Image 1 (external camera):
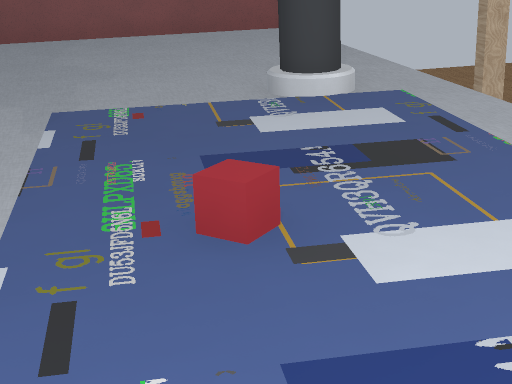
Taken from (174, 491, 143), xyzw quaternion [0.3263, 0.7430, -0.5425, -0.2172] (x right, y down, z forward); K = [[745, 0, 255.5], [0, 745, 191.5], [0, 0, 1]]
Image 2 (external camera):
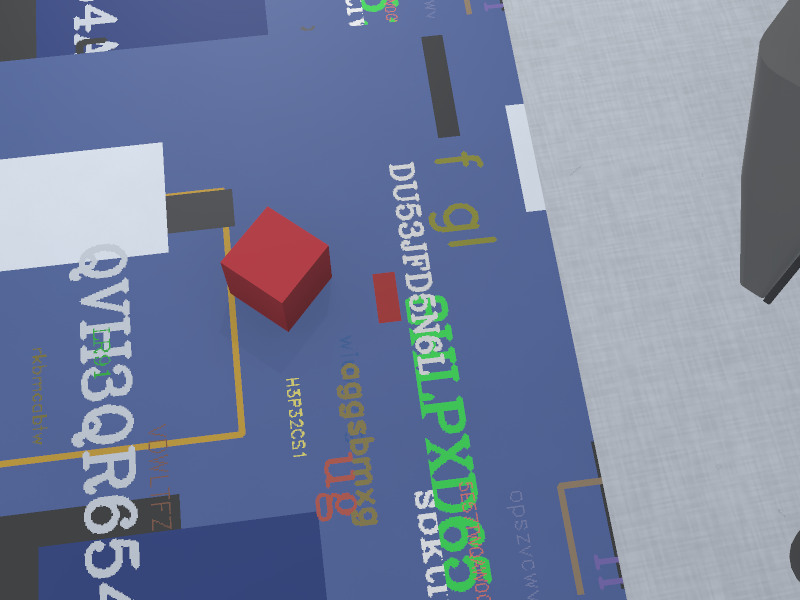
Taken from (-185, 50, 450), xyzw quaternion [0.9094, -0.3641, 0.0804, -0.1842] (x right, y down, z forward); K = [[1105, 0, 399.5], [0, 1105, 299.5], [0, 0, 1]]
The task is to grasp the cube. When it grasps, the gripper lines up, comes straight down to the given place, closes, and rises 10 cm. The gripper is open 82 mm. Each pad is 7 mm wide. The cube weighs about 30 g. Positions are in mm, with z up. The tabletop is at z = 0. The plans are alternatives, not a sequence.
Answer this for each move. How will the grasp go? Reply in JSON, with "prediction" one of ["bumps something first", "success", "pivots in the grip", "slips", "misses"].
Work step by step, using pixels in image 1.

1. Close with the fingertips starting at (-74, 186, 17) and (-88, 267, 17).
Open fingertips: (176, 186) and (305, 211)
Their height above the table: 17 mm
Way in: clear.
The fingers overlap it by 15 mm from their tips.
Width at the pads: 32 mm
Once gripped, the pads press on it head-on.
Weight: about 30 g
Center of mass: (237, 199), 0 mm horizontally from the middle of where it's gripped
The pads can hold that.
Answer: {"prediction": "success"}

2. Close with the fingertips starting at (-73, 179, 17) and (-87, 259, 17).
Open fingertips: (165, 185) and (291, 209)
Their height above the table: 17 mm
Way in: clear.
The fingers overlap it by 15 mm from their tips.
Width at the pads: 32 mm
Once gripped, the pads press on it head-on.
Weight: about 30 g
Center of mass: (237, 199), 0 mm horizontally from the middle of where it's gripped
The pads can hold that.
Answer: {"prediction": "success"}

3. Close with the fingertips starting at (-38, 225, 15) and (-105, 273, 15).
Open fingertips: (172, 225) and (335, 209)
Their height above the table: 15 mm
Way in: clear.
The fingers overlap it by 18 mm from their tips.
They meet a corner or a slope.
That's too steep for friction to hold.
Answer: {"prediction": "slips"}
